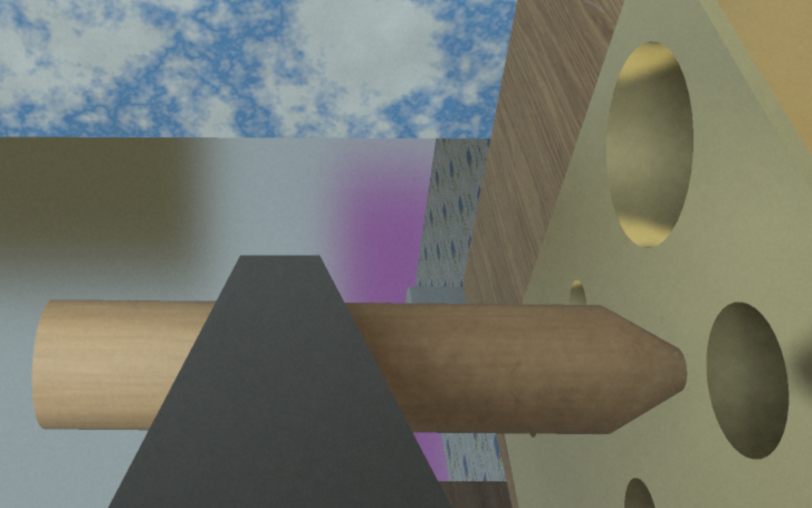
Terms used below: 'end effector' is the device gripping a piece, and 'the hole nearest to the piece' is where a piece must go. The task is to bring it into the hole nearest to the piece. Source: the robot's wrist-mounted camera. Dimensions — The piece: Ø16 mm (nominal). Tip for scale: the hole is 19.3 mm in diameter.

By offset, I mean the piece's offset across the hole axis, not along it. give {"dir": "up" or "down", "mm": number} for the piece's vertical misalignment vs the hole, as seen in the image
{"dir": "up", "mm": 1.2}

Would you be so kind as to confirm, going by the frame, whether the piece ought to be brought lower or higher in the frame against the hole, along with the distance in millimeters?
Lower, 1.2 mm

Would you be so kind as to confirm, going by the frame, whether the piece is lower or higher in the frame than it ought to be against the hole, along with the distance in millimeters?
Higher, 1.2 mm

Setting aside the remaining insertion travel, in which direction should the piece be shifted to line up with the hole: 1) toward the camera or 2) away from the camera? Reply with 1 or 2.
1

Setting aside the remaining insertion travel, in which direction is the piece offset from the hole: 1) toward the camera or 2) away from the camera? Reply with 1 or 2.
2
